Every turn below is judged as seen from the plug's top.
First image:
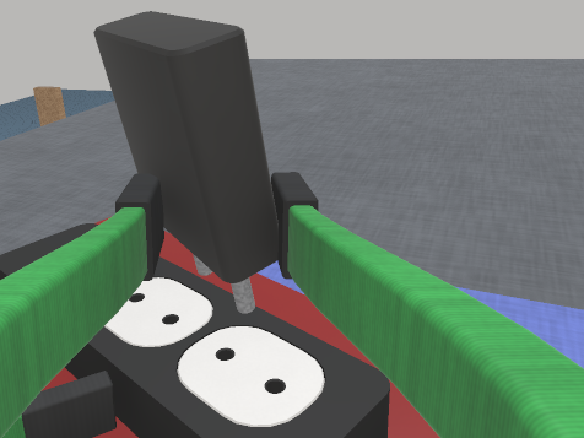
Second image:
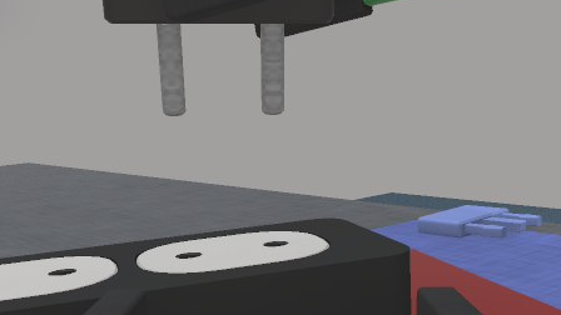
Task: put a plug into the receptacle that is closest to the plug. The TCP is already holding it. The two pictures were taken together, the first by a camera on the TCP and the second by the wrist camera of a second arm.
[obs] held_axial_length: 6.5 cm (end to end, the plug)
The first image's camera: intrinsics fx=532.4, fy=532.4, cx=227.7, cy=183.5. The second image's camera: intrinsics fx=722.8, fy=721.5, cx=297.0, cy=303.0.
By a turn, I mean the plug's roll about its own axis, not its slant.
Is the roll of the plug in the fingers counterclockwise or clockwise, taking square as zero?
counterclockwise
